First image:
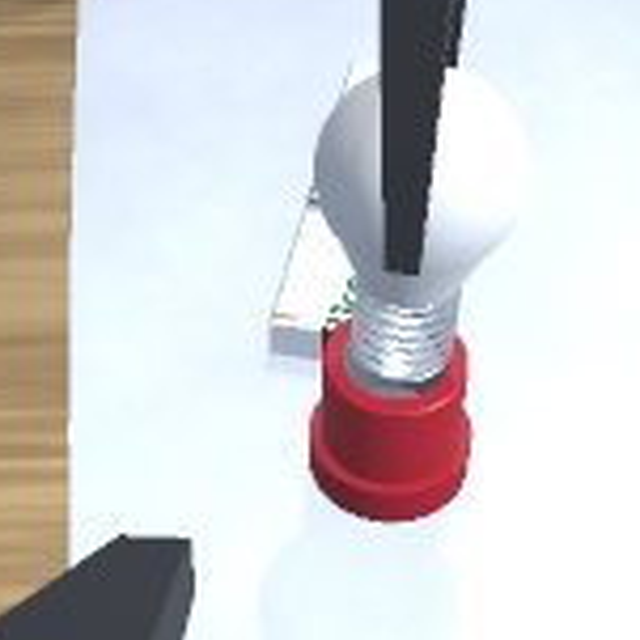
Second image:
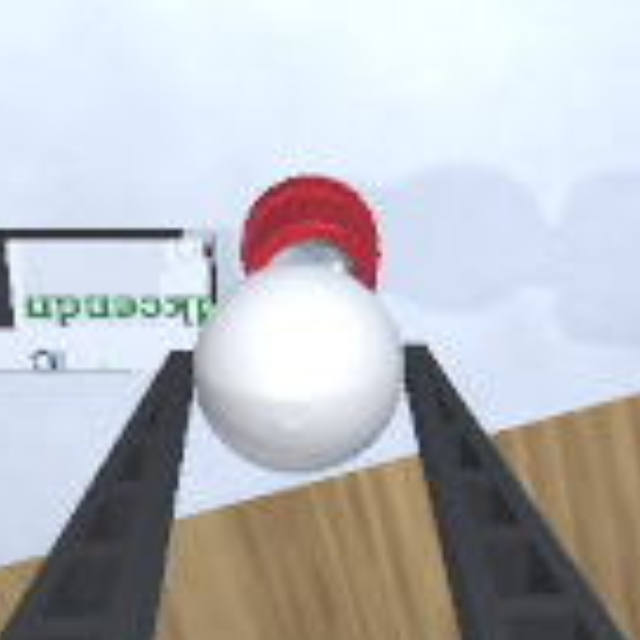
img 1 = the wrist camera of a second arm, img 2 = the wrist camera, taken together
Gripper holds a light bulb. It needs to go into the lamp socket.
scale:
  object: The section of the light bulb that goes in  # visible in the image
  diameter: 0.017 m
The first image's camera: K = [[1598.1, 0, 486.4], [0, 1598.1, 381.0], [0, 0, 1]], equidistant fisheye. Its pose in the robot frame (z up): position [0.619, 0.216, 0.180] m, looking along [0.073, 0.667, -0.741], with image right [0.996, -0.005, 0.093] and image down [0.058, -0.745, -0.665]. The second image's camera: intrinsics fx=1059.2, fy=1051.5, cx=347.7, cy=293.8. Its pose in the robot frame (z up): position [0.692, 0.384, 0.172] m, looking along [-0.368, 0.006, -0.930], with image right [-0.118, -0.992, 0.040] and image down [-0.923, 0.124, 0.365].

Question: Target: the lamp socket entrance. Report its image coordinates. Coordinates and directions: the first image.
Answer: (396, 358)
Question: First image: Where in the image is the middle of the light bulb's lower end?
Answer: (401, 347)
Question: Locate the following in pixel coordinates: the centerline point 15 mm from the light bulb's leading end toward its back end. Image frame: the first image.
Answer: (409, 279)
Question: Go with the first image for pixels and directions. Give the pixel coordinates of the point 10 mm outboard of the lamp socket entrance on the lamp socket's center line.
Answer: (399, 315)
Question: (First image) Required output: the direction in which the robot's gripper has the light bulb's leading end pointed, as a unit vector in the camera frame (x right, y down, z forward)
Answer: [-0.12, 0.69, 0.71]
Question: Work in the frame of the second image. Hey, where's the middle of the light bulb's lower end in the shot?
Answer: (307, 285)
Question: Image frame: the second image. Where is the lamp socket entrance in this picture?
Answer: (310, 284)
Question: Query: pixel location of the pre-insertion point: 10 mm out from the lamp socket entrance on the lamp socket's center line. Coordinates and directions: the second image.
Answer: (311, 305)
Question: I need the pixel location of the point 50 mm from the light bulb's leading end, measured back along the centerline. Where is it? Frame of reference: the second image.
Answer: (294, 408)
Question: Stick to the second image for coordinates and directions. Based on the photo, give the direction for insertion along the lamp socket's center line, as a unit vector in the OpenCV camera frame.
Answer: [-0.04, -0.37, 0.93]
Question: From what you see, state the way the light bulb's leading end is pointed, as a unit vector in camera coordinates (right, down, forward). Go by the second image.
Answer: [0.00, -0.35, 0.94]
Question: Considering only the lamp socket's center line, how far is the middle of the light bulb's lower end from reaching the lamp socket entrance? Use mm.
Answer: 2.0 mm
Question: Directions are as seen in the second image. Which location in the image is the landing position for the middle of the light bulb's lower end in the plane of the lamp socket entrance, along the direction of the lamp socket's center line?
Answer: (307, 281)
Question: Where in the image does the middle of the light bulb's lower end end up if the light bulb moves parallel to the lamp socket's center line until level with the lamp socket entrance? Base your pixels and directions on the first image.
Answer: (400, 356)
